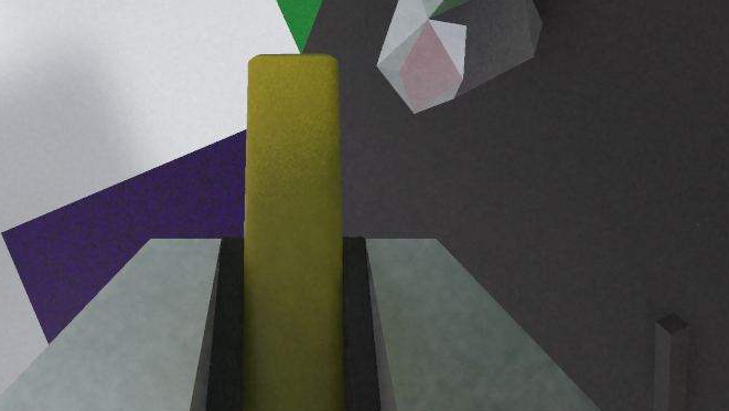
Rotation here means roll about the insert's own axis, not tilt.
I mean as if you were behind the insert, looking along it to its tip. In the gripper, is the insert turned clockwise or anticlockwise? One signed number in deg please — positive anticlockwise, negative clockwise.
0.4
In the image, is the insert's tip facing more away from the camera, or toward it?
Away
